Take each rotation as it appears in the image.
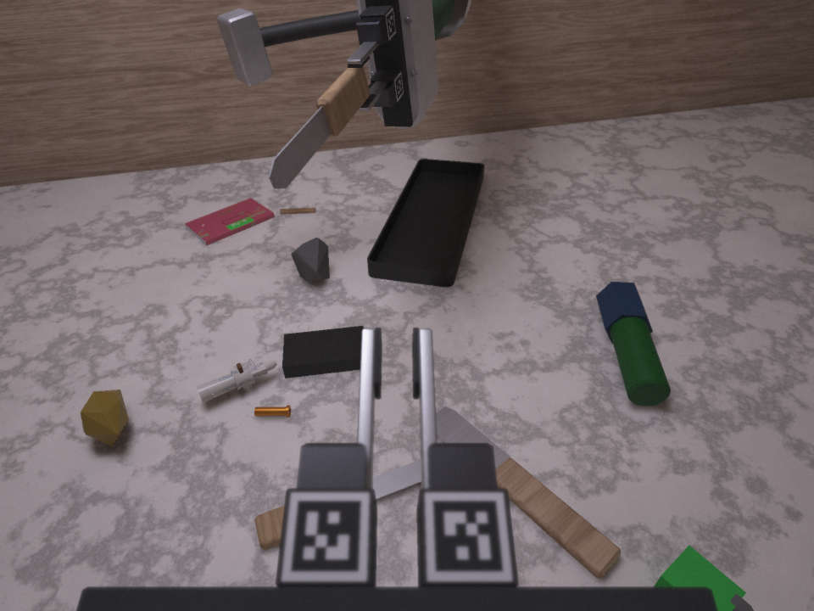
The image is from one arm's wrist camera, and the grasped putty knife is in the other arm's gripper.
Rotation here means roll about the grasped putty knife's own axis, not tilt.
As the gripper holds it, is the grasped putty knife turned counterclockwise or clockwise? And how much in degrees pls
5° counterclockwise
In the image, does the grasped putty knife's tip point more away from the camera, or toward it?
Toward
